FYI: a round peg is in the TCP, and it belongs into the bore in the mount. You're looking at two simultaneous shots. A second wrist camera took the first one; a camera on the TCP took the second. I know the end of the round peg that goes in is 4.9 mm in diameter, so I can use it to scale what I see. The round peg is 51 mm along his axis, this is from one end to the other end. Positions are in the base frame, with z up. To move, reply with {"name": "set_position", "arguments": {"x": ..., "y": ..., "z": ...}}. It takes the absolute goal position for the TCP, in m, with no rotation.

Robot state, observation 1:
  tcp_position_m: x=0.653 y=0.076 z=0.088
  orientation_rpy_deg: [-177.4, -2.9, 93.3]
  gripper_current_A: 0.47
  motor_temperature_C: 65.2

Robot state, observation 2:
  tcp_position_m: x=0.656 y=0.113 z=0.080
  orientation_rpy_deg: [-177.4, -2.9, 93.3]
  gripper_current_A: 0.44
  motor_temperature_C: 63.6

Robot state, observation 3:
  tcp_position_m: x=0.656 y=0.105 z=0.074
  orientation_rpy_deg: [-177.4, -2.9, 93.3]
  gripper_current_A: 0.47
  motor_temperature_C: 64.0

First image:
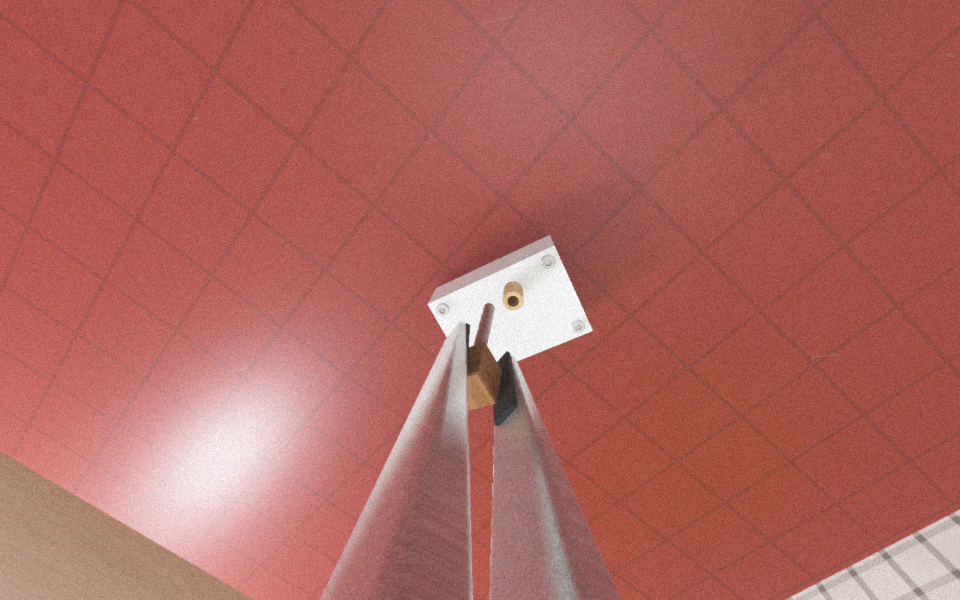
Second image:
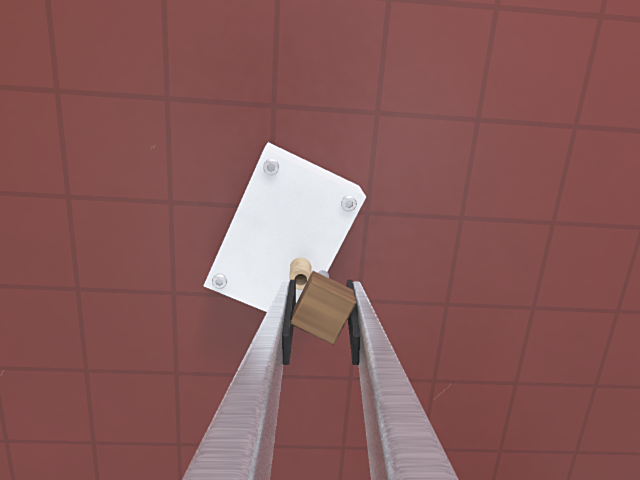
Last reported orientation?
[-177.4, -2.9, 93.3]
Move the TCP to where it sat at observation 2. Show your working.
Now at x=0.656 y=0.105 z=0.074
Move by x=0.000 y=0.008 z=0.006
x: 0.656 + 0.000 = 0.656
y: 0.105 + 0.008 = 0.113
z: 0.074 + 0.006 = 0.080
Answer: {"name": "set_position", "arguments": {"x": 0.656, "y": 0.113, "z": 0.080}}
